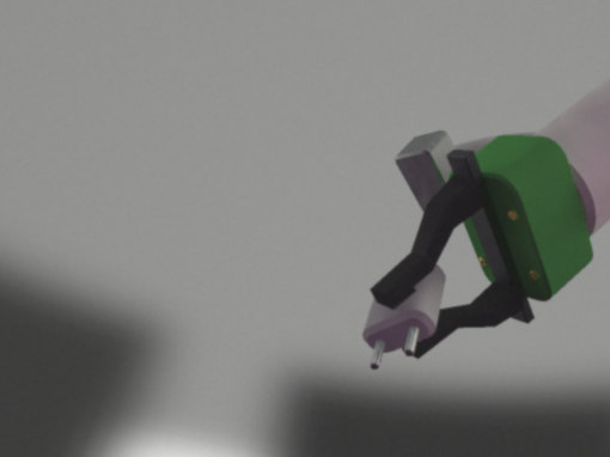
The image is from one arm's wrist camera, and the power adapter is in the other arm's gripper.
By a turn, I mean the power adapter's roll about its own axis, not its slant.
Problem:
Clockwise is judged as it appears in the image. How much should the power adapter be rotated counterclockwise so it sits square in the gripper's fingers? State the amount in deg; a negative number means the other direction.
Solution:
-12
